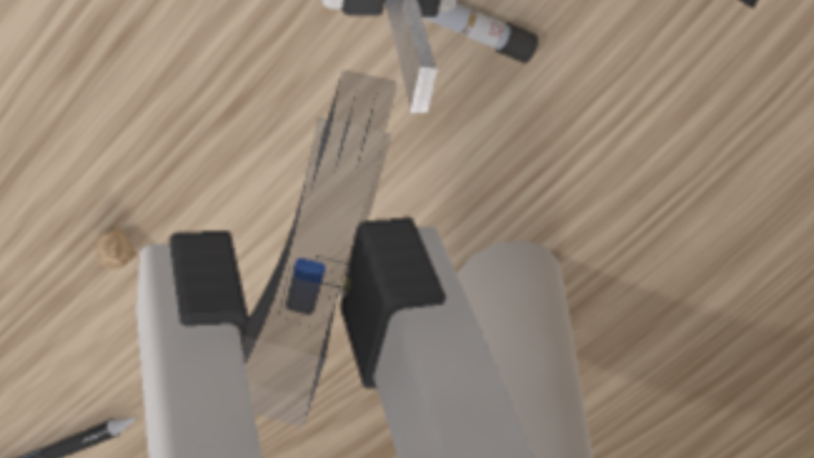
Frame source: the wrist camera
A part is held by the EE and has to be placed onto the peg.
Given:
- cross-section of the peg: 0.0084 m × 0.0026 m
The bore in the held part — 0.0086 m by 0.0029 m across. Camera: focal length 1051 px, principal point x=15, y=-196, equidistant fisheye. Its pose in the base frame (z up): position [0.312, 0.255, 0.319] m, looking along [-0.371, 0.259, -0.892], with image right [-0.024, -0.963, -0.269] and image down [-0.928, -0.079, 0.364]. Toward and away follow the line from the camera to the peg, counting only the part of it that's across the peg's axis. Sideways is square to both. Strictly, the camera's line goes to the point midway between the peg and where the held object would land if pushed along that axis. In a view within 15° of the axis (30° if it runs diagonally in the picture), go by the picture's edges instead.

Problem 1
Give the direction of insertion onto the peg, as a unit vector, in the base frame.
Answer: [0.01, 0.11, -0.99]
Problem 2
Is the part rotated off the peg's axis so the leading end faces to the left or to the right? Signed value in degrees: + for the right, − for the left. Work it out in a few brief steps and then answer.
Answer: Leading end at x=363, y=106
30 mm back along its center line: x=311, y=275
If it were straight, that would be at x=387, y=260
The difference has a component of 79.7 px to the left
At about 8.19 px/mm, that's 79.7 / 8.19 = 9.7 mm
Its back end leans asin(9.7 / 30) = 19° that way, so its leading end points to the right
Answer: +19
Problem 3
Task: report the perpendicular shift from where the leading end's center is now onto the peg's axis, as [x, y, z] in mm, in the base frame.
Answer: [-0.5, -9.7, -1.1]
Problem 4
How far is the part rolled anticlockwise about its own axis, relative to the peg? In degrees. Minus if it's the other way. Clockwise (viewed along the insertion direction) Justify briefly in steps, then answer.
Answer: Across its leading end, its midline runs from x=336, y=100 to x=390, y=112
Matched to the peg, that would run from x=336, y=100 to x=390, y=112
So it's rolled about 0°
Answer: 0
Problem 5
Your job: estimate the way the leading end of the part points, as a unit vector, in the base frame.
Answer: [0.17, -0.19, -0.97]
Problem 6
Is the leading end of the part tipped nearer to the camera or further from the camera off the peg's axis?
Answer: nearer
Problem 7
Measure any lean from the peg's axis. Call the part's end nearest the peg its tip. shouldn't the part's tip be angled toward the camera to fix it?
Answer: no
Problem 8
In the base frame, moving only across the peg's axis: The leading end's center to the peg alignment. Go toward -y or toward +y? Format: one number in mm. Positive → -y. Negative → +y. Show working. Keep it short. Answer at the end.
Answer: Move to the right ≈ 9.1 mm, along [0.33, -0.94, -0.10]
Move further from the camera ≈ 3.6 mm, along [-0.94, -0.32, -0.05]
y: 9.1 × -0.94 + 3.6 × -0.32 = -9.7 mm
Answer: +9.7
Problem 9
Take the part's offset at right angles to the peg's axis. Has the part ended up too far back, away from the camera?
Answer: No
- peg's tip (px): x=423, y=90
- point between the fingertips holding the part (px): x=287, y=270
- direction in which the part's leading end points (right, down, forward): [0.43, -0.50, 0.75]
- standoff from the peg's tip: 4.6 mm
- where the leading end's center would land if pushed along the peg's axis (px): x=360, y=87
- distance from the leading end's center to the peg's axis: 9.8 mm
